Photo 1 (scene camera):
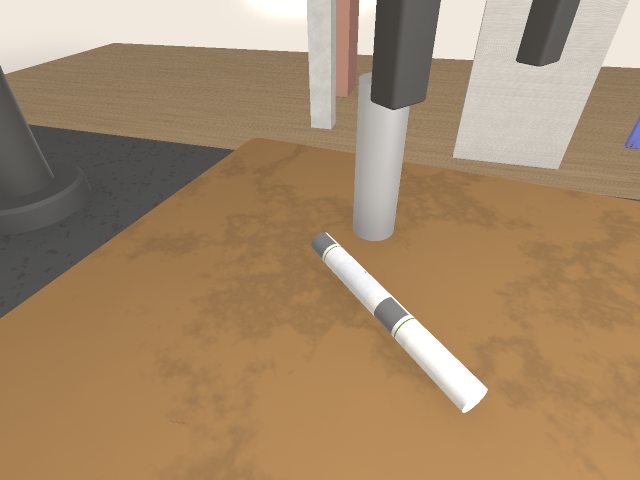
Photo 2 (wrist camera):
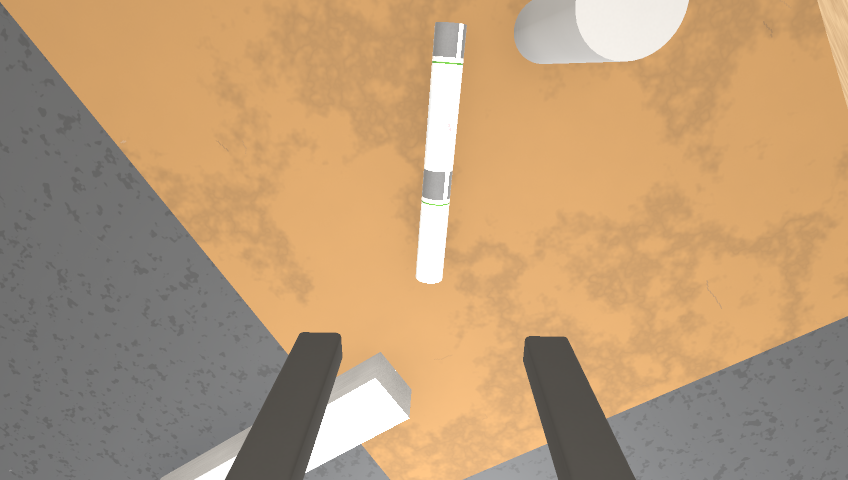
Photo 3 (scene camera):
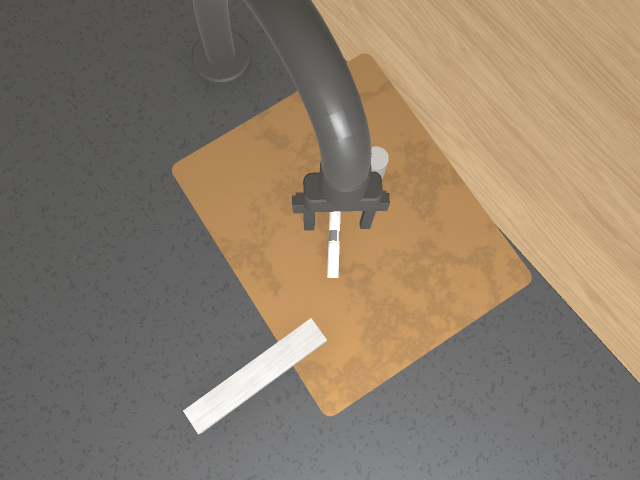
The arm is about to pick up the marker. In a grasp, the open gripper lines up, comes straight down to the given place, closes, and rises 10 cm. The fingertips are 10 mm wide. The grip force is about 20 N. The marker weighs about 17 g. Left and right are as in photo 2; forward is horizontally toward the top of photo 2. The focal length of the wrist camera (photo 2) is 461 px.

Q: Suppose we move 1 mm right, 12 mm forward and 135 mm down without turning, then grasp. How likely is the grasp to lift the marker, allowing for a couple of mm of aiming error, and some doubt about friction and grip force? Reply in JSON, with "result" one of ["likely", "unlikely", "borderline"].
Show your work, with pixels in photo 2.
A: Open fingertips: [388, 193] and [485, 194]
Their height above the table: 7 mm
Way in: clear.
The fingers overlap it by 9 mm from their tips.
Width at the pads: 15 mm
Once gripped, the pads press on it head-on.
Weight: about 17 g
Center of mass: [438, 163], 18 mm horizontally from the middle of where it's gripped
The pads can hold that.
Answer: {"result": "likely"}
